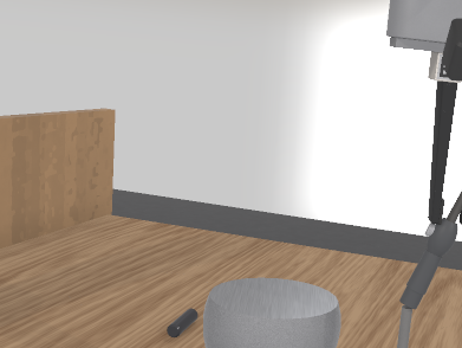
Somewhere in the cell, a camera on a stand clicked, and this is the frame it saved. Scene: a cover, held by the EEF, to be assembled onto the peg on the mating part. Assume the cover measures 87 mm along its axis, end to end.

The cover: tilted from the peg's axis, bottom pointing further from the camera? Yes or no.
No
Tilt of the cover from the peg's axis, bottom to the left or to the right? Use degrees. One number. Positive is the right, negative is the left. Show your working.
Bottom at (407, 304)
50 mm back along its center line: (441, 238)
If it were straight, that would be at (416, 232)
The difference has a component of 25.5 px to the right
At about 1.52 px/mm, that's 25.5 / 1.52 = 16.8 mm
Its back end leans asin(16.8 / 50) = 20° that way, so its bottom points to the left
=> -20
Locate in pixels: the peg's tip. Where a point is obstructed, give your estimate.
(407, 307)
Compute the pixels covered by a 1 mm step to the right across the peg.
1.5
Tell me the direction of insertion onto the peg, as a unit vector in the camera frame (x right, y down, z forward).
[-0.11, 0.97, 0.22]
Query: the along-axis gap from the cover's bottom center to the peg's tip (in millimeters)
2.3 mm
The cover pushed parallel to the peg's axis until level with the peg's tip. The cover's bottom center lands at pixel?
(407, 307)
